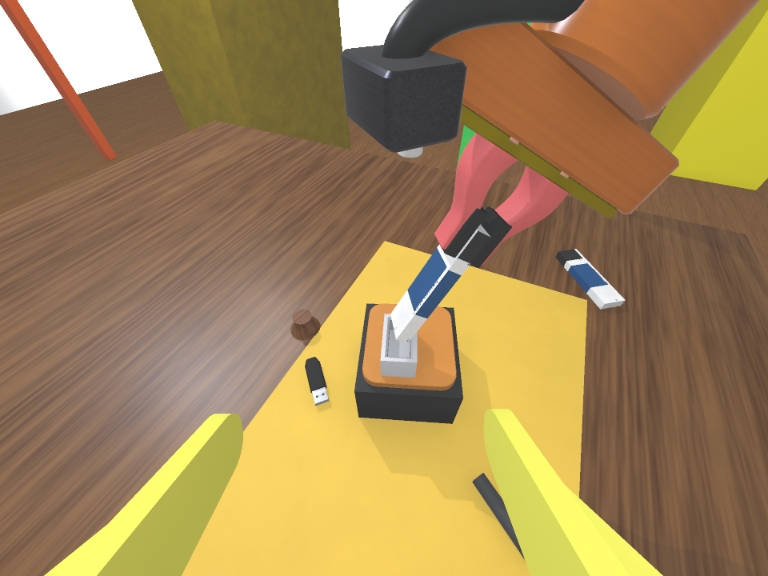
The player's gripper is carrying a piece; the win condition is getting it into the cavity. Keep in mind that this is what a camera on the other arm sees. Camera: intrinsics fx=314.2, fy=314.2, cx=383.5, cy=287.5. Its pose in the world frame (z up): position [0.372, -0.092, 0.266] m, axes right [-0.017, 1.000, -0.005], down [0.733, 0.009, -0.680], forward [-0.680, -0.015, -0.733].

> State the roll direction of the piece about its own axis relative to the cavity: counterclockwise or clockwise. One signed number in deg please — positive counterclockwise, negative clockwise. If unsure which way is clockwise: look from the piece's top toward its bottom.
+9

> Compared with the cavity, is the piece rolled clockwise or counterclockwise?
counterclockwise

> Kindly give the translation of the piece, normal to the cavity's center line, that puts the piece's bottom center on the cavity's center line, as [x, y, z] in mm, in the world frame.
[0.4, 0.9, 0.0]

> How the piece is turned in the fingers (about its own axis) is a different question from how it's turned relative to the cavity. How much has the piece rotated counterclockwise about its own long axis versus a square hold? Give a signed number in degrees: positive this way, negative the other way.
0

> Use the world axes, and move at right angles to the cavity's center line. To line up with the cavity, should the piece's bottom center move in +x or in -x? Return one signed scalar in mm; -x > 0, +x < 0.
-0.4

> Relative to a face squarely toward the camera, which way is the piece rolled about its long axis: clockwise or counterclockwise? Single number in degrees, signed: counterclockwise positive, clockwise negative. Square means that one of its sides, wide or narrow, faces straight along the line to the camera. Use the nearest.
+34

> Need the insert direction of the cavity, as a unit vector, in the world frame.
[0.00, 0.00, -1.00]

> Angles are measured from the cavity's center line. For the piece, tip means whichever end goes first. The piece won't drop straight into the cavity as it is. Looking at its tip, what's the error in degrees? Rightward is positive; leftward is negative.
-27°

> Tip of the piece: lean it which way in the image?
Right

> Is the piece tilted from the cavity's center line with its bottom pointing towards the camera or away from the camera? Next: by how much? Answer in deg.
15° towards

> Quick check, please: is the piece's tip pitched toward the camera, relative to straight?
Yes

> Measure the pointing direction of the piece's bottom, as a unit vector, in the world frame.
[0.21, -0.47, -0.86]

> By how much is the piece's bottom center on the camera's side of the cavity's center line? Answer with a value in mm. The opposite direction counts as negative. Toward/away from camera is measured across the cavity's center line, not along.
-0.4
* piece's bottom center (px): (398, 328)
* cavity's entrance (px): (399, 336)
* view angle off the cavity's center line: 34°
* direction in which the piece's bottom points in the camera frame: [-0.47, 0.73, 0.49]
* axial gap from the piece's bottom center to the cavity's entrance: 9.8 mm
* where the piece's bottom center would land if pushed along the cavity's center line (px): (398, 336)
